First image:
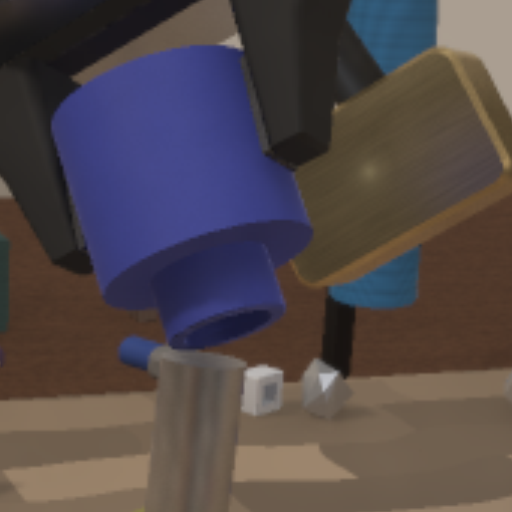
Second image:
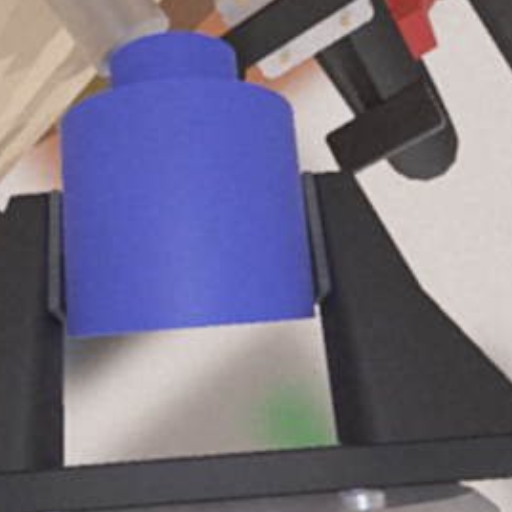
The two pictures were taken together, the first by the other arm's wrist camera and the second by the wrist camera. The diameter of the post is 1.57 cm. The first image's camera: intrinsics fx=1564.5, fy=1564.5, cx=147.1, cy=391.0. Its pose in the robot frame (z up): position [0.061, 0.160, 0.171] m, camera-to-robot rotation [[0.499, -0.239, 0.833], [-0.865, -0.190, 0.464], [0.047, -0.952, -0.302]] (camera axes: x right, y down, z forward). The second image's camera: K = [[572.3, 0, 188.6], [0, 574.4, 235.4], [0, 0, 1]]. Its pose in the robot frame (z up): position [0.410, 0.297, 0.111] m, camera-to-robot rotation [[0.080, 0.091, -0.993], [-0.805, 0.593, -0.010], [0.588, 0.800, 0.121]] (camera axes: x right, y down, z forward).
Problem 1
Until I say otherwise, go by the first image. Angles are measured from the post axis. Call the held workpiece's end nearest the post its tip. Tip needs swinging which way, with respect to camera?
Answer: Away from the camera.
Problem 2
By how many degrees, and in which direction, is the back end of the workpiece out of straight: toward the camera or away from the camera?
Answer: 24°, away from the camera
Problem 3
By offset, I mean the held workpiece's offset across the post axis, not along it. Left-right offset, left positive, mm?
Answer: -3.7 mm
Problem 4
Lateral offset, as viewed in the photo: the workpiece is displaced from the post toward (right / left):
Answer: Right
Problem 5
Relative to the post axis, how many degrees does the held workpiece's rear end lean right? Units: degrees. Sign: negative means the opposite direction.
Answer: -24
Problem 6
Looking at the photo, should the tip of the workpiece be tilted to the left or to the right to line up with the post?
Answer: To the left.
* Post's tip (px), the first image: (204, 359)
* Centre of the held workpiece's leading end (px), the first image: (227, 328)
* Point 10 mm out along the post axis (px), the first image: (210, 305)
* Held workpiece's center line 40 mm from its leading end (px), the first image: (163, 129)
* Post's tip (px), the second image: (133, 47)
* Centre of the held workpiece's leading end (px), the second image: (172, 63)
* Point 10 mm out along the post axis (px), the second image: (166, 93)
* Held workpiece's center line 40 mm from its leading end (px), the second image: (189, 289)
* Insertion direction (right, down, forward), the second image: [-0.59, -0.81, 0.00]
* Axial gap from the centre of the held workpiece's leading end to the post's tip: 6.4 mm
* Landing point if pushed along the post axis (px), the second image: (151, 33)
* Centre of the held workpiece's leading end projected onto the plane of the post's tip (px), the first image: (223, 363)
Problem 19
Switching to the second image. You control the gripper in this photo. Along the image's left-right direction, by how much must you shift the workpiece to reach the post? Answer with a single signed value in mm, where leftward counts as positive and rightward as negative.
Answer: +3.9 mm
